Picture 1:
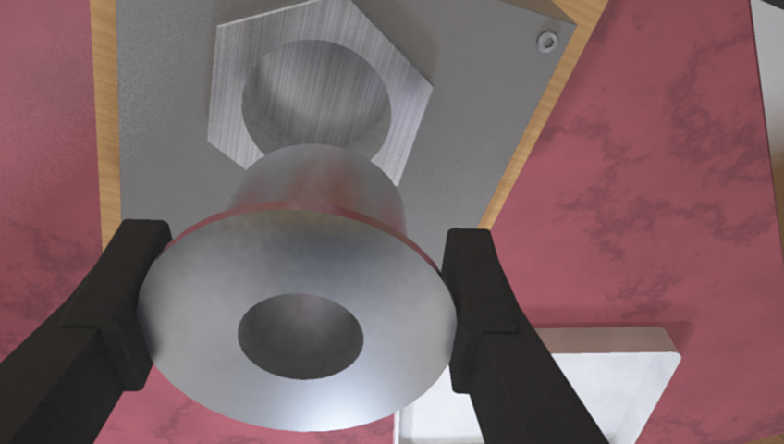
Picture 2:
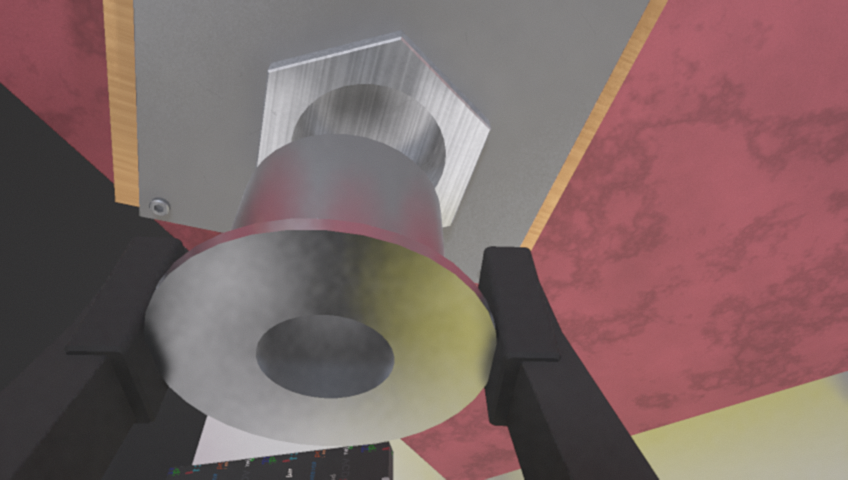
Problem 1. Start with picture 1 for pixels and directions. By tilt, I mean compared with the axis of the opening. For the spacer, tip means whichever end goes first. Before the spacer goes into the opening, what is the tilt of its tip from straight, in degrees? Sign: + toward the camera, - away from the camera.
-2°
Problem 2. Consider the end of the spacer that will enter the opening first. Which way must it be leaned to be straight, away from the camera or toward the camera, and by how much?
Toward the camera, 2°
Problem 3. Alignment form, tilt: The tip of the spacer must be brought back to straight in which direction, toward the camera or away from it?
The tip must be brought back 2° toward the camera.
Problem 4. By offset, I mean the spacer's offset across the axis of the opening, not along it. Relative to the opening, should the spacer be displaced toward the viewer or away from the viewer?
Toward the viewer
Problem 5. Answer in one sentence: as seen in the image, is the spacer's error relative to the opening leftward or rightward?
Its error is rightward.
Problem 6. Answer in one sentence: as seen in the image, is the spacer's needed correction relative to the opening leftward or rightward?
Its needed correction is leftward.
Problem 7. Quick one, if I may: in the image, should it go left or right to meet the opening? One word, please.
left
